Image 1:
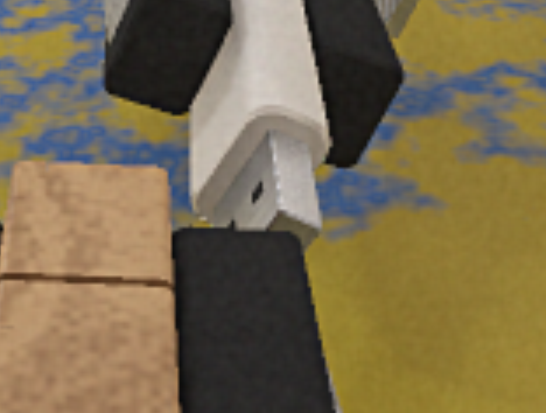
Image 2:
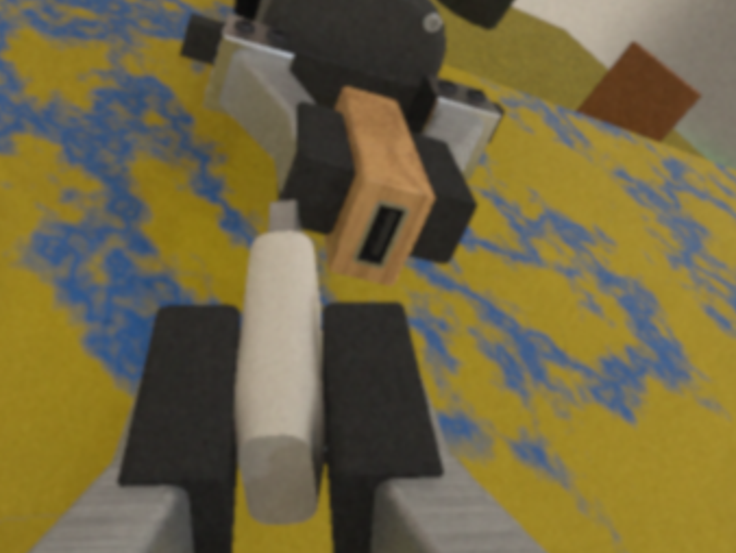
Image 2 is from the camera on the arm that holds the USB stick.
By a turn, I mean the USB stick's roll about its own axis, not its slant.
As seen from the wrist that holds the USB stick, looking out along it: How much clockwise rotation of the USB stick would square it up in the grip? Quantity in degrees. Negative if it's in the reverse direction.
6
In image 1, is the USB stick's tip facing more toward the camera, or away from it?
Toward
